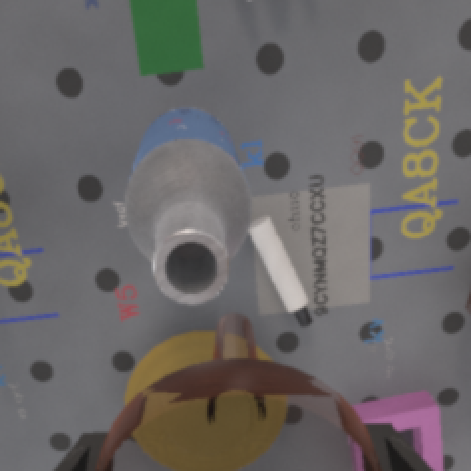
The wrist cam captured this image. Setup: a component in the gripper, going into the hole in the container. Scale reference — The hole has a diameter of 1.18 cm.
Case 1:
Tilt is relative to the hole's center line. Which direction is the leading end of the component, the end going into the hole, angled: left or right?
right
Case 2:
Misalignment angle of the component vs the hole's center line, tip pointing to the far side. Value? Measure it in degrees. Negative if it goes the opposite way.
1
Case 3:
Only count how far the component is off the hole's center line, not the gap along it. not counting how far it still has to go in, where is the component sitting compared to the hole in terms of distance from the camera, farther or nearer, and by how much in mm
farther, 12 mm
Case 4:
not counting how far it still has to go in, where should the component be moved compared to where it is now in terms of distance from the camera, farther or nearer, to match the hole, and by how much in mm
nearer, 12 mm
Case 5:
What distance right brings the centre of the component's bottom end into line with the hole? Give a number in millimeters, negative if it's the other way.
-8
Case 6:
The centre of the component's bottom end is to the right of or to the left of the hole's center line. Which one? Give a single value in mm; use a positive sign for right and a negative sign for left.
8
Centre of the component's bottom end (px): [234, 331]
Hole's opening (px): [191, 268]
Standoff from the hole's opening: 11 mm
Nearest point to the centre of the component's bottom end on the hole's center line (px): [191, 283]
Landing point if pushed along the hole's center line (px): [231, 314]
